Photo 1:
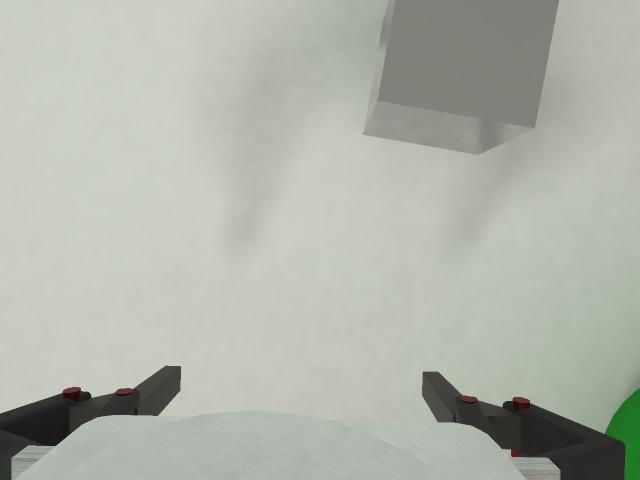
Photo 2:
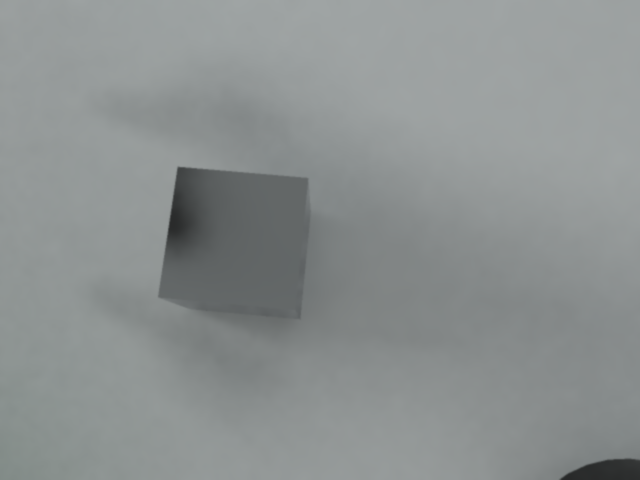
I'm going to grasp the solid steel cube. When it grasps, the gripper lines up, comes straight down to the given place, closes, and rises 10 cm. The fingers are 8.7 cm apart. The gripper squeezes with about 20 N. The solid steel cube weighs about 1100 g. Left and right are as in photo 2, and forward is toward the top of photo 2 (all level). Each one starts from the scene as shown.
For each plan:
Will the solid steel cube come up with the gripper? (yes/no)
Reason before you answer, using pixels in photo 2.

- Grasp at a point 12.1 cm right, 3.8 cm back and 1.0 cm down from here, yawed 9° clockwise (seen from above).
Open fingertips: (229, 335) and (253, 135)
Their height above the table: 2.8 cm
Way in: clear.
The fingers overlap it by 2.3 cm from their tips.
Width at the pads: 5.1 cm
Once gripped, the pads press on it head-on.
Weight: about 1100 g
Center of mass: (243, 249), 0.1 cm horizontally from the middle of where it's gripped
The pads can hold that.
Answer: yes

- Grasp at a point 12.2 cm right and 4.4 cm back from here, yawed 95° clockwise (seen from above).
Open fingertips: (133, 237) and (348, 241)
Their height above the table: 3.8 cm
Way in: clear.
The fingers overlap it by 1.3 cm from their tips.
Width at the pads: 5.1 cm
Once gripped, the pads press on it about 5° from head-on.
Weight: about 1100 g
Center of mass: (243, 249), 0.2 cm horizontally from the middle of where it's gripped
The pads can hold that.
Answer: yes

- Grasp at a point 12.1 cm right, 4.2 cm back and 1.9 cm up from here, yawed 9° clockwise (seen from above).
Open fingertips: (217, 343) and (245, 116)
Their height above the table: 5.7 cm
Way in: clear.
Between the pads: nothing. They close 0.6 cm short of it.
Answer: no

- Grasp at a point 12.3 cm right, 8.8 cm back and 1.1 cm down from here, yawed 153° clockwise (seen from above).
Open fingertips: (194, 260) and (298, 447)
Their height above the table: 2.7 cm
Way in: a finger hits the solid steel cube at (190, 244).
Answer: no

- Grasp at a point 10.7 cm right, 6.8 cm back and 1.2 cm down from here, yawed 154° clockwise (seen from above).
Open fingertips: (161, 214) and (257, 396)
Their height above the table: 2.6 cm
Way in: clear.
The fingers overlap it by 2.6 cm from their tips.
They meet a corner or a slope.
That's too steep for friction to hold.
Answer: no

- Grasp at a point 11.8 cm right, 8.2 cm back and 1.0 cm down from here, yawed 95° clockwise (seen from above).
Open fingertips: (127, 334) and (340, 337)
Their height above the table: 2.8 cm
Way in: clear.
Between the pads: nothing. They close 0.4 cm to the side of it.
Answer: no
